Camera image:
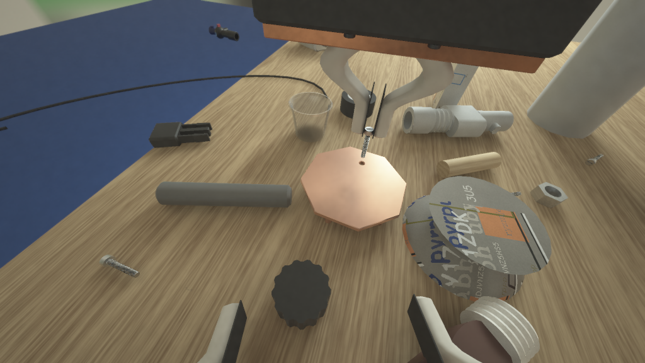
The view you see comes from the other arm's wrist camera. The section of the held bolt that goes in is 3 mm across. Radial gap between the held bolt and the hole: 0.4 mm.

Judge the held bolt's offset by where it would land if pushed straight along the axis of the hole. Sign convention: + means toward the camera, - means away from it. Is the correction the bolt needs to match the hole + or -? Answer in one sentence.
The correction is -.

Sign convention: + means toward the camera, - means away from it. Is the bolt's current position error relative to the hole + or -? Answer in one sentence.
The error is +.
